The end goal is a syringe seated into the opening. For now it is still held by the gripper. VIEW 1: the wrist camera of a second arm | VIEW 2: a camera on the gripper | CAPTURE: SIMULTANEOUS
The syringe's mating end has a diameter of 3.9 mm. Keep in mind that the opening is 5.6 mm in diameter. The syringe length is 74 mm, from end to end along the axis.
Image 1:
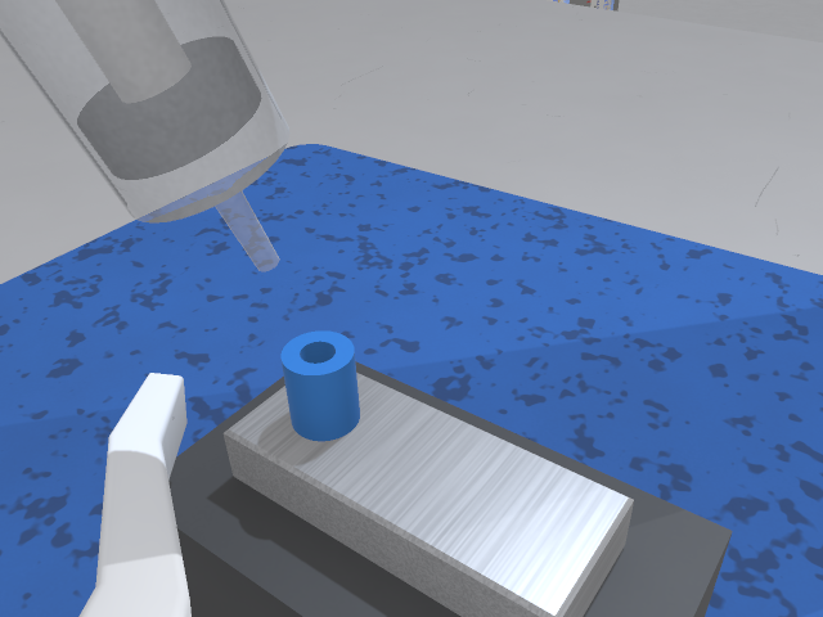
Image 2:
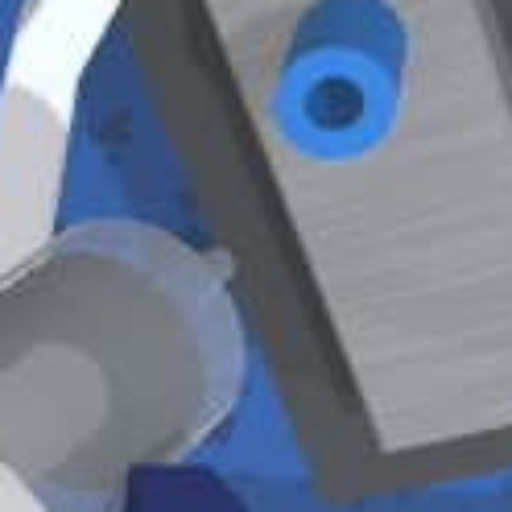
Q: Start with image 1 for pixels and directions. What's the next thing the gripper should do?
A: Tilt the syringe's rear end 19° right and 4° to the far side, pivoting on its leading end. Shift the syringe 5.1 mm right and 8.2 mm to the far side. Then slide it straight in.
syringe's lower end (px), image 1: (268, 263)
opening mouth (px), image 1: (317, 352)
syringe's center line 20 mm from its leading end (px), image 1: (188, 134)
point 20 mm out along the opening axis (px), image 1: (303, 240)
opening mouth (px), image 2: (334, 104)
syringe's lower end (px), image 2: (218, 263)
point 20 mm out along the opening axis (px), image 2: (310, 199)
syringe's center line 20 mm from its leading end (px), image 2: (106, 354)
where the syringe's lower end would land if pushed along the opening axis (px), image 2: (251, 157)
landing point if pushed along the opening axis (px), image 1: (289, 390)

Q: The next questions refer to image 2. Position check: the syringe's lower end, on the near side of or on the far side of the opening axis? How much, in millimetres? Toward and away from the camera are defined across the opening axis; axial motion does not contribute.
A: 7.4 mm to the far side
